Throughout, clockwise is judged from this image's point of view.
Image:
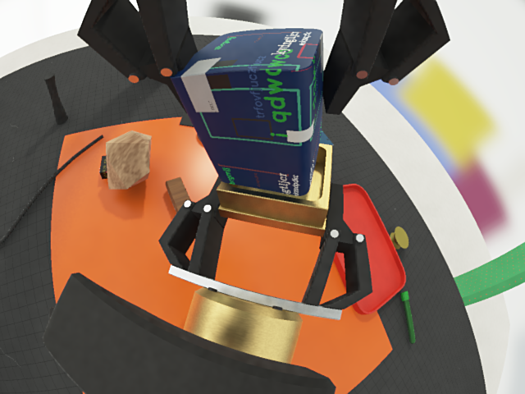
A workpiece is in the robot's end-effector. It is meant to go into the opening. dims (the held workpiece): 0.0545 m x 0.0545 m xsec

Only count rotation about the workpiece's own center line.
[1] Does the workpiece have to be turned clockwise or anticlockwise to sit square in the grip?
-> anticlockwise
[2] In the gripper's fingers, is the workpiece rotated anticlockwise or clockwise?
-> clockwise
